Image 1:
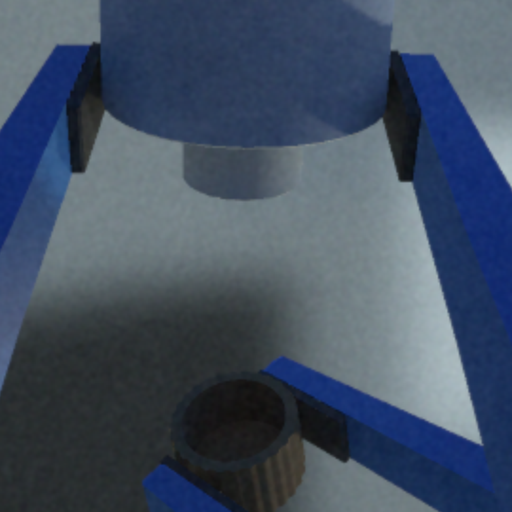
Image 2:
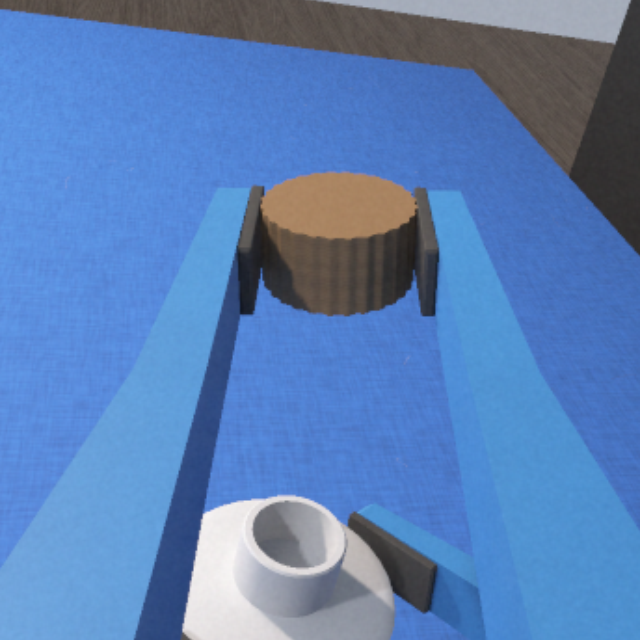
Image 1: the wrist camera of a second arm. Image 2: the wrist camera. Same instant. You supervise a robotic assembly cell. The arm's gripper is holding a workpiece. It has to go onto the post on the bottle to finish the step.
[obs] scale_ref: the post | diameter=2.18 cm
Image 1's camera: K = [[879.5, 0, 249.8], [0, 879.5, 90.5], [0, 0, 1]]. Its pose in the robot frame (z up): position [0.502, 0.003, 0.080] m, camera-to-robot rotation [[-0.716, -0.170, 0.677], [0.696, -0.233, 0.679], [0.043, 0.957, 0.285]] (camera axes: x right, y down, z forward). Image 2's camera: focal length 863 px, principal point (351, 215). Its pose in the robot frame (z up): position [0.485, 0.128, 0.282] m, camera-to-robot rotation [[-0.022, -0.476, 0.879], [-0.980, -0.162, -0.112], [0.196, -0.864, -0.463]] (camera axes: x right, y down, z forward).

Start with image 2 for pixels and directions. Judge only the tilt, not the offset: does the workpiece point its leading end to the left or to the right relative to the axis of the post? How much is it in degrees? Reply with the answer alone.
Right, 12°
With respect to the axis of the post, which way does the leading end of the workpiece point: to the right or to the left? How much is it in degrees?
Right, 12°
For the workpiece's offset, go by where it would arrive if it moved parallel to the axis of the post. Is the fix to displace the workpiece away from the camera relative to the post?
No
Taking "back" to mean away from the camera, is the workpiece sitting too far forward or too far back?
too far back
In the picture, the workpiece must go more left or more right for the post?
More right
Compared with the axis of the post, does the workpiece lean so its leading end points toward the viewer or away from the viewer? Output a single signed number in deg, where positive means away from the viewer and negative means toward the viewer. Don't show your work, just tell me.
3
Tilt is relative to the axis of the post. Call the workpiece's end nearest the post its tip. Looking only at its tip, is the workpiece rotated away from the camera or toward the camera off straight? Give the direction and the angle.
Away from the camera, 3°
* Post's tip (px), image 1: (242, 177)
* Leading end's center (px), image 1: (233, 418)
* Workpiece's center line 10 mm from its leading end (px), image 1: (240, 452)
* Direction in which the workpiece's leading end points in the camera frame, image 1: [-0.14, -0.89, -0.43]
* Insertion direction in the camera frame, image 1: [0.03, -0.95, -0.30]
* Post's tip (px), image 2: (295, 533)
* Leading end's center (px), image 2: (338, 275)
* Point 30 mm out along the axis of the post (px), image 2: (328, 417)
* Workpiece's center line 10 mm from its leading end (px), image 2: (338, 226)
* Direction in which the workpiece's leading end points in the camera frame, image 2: [-0.02, 0.90, 0.44]
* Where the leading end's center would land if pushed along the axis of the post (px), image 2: (275, 512)
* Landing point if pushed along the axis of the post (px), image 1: (240, 163)
